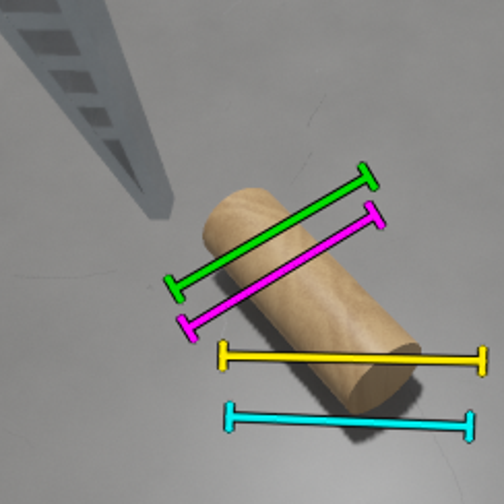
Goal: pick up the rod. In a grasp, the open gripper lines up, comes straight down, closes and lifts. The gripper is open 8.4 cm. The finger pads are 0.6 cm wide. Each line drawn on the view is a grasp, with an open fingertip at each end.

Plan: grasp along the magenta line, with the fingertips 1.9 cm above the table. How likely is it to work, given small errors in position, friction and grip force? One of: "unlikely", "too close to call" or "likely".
likely
